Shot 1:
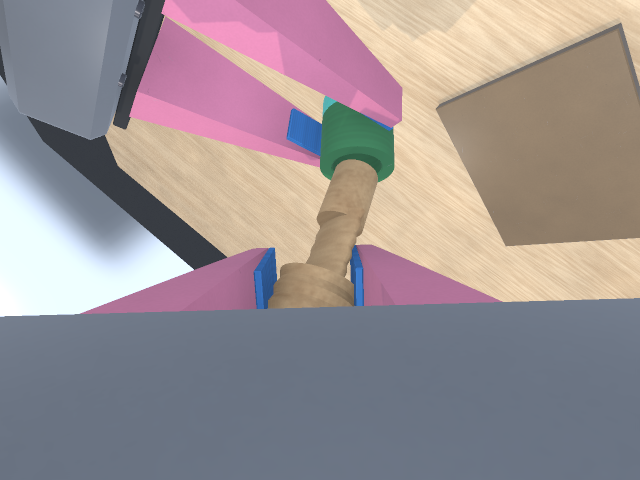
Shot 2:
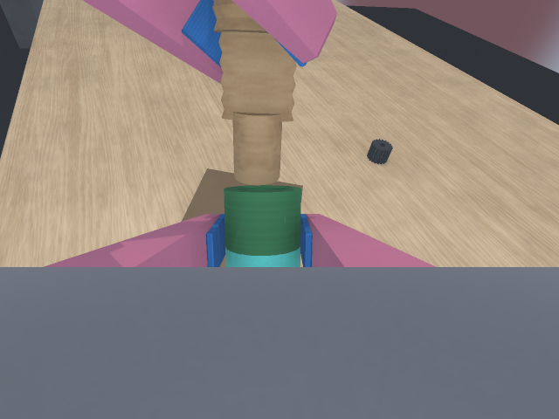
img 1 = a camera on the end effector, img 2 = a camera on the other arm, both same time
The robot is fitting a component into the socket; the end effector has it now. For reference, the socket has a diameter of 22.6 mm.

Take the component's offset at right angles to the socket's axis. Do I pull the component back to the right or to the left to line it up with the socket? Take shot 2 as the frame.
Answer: right
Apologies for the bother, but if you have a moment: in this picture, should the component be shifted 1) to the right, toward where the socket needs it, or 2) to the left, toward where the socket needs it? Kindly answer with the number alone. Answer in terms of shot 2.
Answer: 1
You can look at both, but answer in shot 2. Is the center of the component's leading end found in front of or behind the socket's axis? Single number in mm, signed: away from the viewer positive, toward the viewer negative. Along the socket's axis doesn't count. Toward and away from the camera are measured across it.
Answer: -2
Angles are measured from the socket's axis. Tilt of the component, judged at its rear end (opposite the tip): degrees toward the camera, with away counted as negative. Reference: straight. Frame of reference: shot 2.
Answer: 17°
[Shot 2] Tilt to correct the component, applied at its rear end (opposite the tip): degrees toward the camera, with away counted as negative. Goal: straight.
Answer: -17°
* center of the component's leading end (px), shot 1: (356, 174)
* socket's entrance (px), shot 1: (356, 168)
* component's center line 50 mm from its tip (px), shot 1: (323, 272)
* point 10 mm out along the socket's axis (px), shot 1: (356, 187)
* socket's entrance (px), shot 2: (262, 188)
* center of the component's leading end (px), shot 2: (257, 177)
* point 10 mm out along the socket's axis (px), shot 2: (262, 165)
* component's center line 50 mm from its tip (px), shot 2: (258, 48)
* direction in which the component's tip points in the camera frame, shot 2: [-0.04, 0.90, 0.44]
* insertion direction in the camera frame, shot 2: [0.00, 0.99, 0.16]
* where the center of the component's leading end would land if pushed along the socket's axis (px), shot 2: (257, 188)
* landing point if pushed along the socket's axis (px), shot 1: (356, 164)
